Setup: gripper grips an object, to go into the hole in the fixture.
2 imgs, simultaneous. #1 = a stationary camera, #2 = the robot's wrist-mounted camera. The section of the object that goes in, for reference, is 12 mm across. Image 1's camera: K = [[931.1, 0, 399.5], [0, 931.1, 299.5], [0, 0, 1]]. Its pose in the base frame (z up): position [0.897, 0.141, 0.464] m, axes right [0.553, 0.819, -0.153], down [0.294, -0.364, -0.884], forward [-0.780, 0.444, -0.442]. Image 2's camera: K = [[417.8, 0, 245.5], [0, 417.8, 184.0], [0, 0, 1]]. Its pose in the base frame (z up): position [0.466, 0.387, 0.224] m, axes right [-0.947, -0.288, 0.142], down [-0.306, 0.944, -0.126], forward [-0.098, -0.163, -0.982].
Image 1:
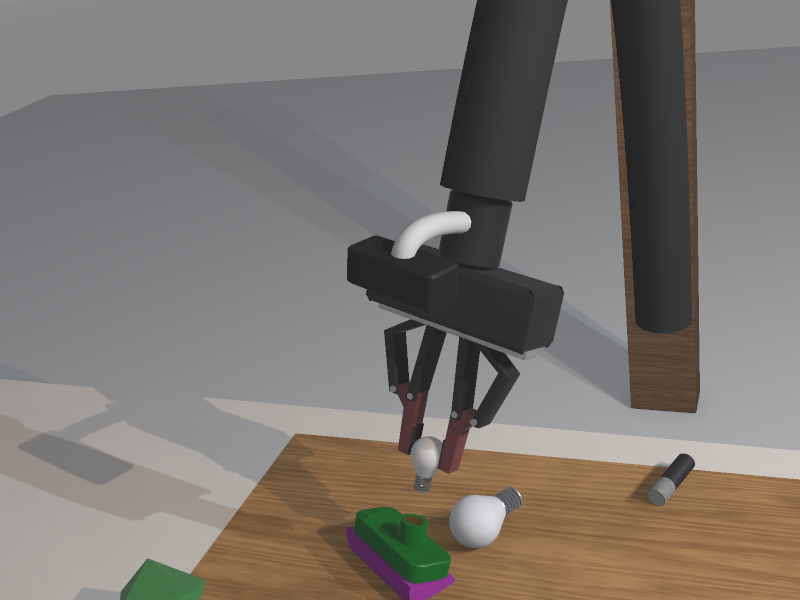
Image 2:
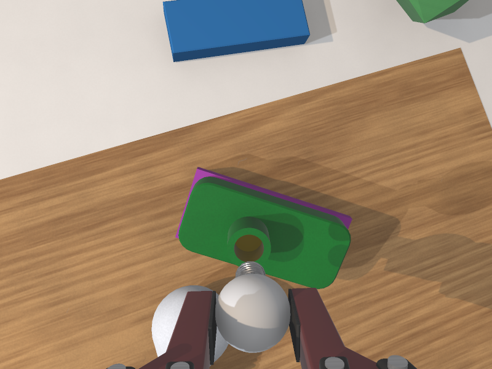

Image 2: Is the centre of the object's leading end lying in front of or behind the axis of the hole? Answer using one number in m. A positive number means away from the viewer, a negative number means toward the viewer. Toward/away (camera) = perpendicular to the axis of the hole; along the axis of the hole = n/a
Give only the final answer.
0.0007
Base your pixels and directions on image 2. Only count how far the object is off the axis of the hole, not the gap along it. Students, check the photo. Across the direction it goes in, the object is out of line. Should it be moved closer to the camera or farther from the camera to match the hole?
Closer
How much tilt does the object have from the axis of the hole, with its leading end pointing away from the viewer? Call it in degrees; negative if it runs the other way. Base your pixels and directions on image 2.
0
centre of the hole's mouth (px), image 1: x=414, y=520
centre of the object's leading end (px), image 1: x=421, y=489
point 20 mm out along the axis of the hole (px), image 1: x=419, y=494
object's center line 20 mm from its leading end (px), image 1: x=426, y=463
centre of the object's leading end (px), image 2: x=250, y=274
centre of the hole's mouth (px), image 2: x=248, y=248
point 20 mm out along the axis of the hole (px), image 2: x=250, y=268
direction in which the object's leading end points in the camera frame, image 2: [-0.02, -0.25, 0.97]
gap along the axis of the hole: 0.0235 m
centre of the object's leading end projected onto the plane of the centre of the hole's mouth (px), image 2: x=248, y=250
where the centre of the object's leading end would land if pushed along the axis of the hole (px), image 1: x=415, y=520
